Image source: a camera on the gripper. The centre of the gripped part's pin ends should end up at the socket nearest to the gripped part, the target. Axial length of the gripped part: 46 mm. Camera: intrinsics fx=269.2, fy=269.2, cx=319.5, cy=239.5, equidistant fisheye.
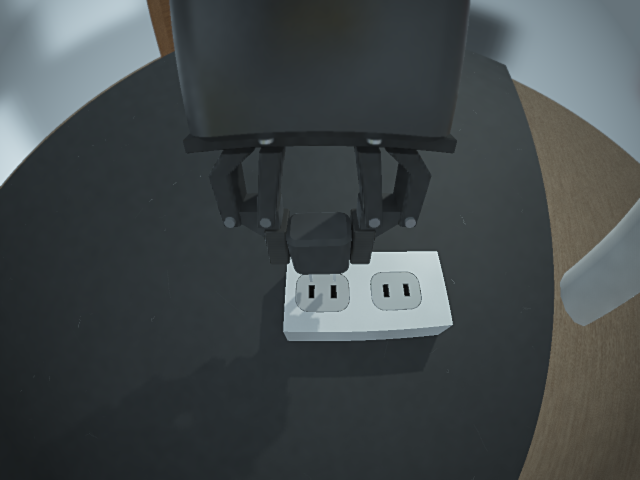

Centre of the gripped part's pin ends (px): (323, 277)
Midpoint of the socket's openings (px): (322, 291)
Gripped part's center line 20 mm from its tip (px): (321, 258)
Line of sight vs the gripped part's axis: 27 degrees
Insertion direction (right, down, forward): [0.00, 0.56, 0.83]
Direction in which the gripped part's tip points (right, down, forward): [0.05, 0.57, 0.82]
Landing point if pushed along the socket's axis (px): (322, 283)
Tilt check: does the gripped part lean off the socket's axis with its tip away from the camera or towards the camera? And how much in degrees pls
1 degree towards
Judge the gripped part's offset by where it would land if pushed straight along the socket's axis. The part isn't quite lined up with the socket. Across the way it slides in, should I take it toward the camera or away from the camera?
toward
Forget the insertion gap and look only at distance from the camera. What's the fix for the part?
Move it toward the camera.
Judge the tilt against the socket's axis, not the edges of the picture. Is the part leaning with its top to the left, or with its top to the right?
Top to the left
